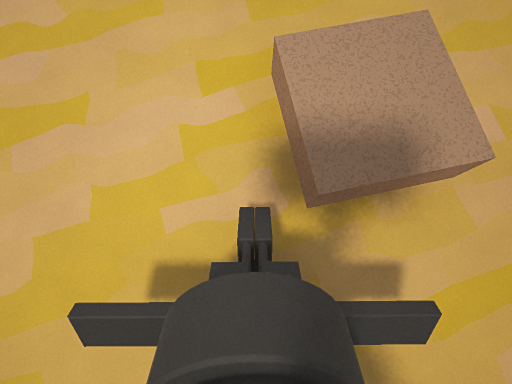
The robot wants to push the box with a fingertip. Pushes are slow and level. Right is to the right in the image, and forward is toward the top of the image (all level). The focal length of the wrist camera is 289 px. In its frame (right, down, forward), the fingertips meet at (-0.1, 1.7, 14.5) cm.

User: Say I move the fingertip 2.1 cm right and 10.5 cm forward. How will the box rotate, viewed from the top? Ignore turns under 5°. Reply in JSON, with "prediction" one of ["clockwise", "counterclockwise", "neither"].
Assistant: {"prediction": "clockwise"}

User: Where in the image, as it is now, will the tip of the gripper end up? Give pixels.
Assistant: (290, 49)

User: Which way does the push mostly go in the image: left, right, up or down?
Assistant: up
